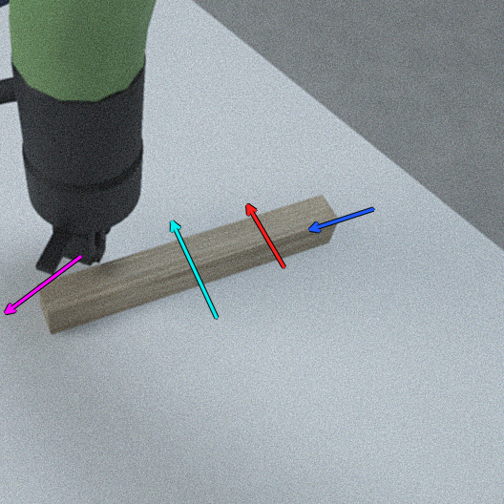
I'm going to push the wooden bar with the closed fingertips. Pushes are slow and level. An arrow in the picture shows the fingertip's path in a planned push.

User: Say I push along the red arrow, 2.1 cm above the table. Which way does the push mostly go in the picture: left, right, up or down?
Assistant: up

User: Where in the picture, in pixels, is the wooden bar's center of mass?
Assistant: (191, 262)

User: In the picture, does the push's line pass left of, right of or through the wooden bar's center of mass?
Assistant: Right of it

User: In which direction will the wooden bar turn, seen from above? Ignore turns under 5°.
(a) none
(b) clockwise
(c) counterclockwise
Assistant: c
